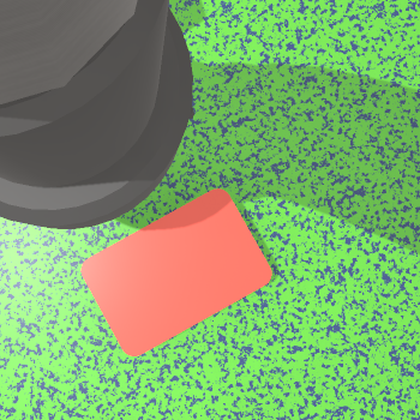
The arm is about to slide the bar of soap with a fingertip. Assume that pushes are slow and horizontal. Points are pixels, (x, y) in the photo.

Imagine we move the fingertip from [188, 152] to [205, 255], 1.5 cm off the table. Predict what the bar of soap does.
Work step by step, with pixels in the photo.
In the photo, it goes mostly down.
The center of mass is at [174, 270].
The push's line passes right of the center of mass.
Pushing down, right of the center of mass, turns it clockwise.
Answer: It slides, and turns clockwise by about 30° (seen from above).
